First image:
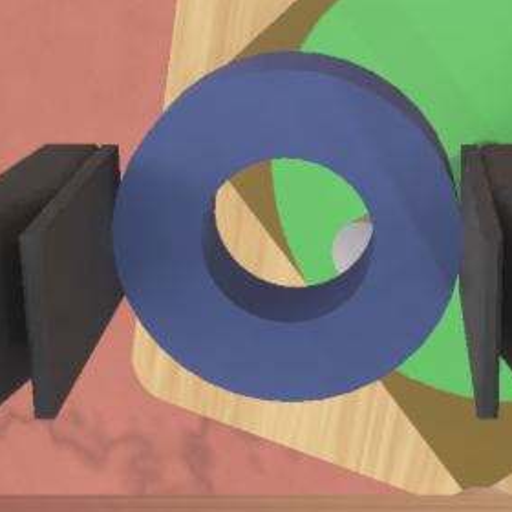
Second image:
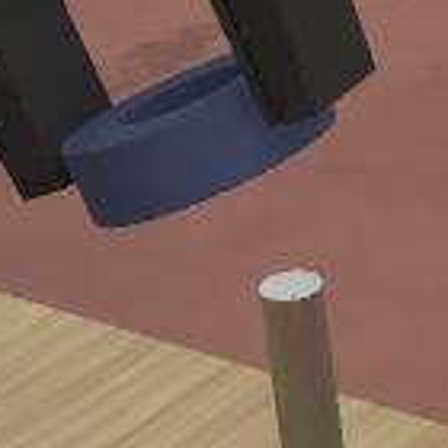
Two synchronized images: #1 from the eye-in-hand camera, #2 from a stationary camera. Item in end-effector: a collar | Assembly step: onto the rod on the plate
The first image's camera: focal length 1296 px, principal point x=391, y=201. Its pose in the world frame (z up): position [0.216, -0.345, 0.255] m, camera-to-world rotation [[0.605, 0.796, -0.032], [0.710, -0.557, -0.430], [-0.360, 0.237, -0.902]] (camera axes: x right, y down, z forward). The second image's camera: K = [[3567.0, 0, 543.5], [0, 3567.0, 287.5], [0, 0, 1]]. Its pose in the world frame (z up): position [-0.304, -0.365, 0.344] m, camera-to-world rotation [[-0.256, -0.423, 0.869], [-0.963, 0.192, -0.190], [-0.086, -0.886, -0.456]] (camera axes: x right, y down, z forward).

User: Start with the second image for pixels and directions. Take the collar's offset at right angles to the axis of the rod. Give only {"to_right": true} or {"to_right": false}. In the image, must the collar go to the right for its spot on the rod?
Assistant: {"to_right": true}
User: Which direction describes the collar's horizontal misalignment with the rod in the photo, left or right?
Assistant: Left
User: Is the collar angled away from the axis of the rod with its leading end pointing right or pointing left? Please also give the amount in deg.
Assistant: 17 degrees right
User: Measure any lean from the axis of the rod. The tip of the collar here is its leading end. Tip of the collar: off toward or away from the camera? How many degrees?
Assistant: Toward, 13°
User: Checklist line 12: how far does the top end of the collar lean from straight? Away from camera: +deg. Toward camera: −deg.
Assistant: 13°
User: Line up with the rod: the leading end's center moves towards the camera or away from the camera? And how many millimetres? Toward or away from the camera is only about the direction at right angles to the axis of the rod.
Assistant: 11 mm away
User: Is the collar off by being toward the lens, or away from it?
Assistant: Toward the lens, 11 mm.
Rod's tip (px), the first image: x=363, y=255
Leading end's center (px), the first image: x=295, y=211
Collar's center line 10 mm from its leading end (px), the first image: x=289, y=235
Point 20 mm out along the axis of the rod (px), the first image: x=308, y=295
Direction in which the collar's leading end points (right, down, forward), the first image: [0.00, -0.28, 0.96]
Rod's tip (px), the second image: x=290, y=285
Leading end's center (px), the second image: x=215, y=168
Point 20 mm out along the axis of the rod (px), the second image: x=276, y=175
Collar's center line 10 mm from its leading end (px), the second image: x=189, y=111
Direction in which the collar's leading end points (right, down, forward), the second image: [0.39, 0.88, 0.25]
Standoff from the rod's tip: 28 mm
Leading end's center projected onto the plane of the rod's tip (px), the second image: x=237, y=323
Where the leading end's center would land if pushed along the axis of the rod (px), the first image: x=375, y=165
